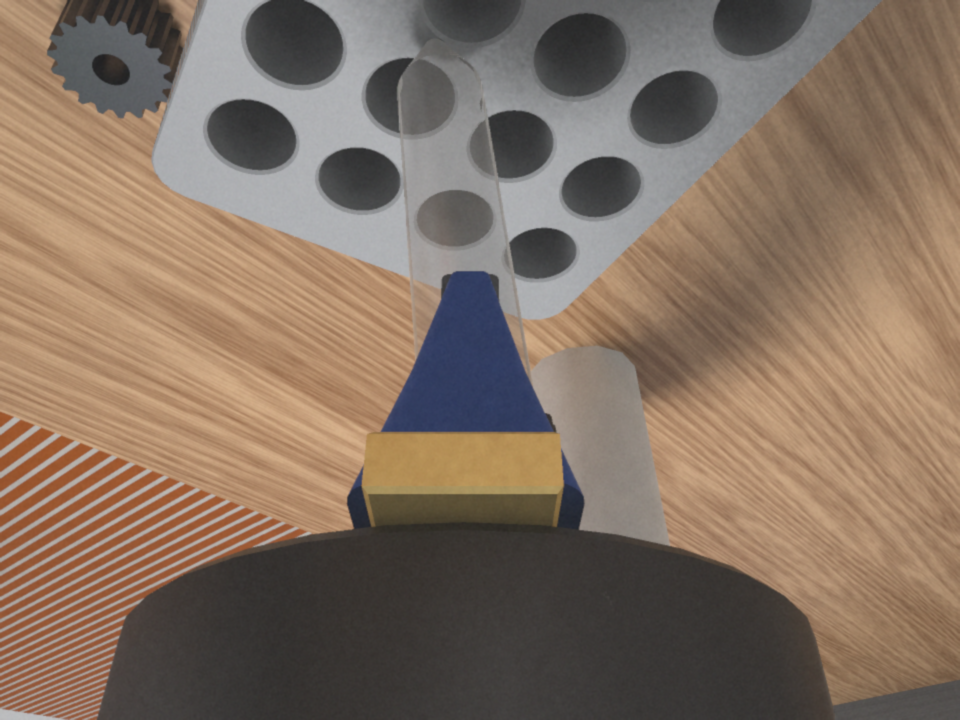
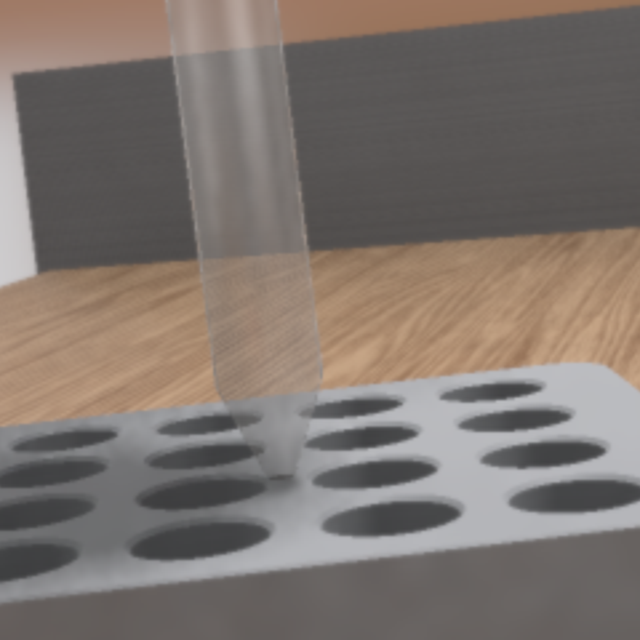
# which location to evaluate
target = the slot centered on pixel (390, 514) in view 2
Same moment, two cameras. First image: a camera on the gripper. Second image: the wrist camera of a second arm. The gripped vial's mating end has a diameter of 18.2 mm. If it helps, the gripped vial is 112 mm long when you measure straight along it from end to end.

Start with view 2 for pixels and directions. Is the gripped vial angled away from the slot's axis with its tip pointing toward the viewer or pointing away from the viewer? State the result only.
toward
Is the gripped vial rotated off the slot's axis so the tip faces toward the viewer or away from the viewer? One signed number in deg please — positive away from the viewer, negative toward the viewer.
-3.1
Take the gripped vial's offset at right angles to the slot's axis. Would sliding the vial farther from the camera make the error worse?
Yes
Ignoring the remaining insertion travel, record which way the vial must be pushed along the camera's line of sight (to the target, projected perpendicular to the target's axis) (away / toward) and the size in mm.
Toward, 27 mm
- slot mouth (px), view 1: (294, 45)
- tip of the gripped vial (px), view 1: (434, 47)
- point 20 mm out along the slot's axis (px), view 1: (285, 99)
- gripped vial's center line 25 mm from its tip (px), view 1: (443, 117)
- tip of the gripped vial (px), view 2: (281, 477)
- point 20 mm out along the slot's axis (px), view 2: (377, 386)
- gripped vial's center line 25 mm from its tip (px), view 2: (263, 330)
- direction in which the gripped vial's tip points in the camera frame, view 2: [0.12, 0.99, 0.06]
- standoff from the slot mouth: 1 mm
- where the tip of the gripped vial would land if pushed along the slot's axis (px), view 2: (282, 484)
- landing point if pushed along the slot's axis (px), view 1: (434, 44)
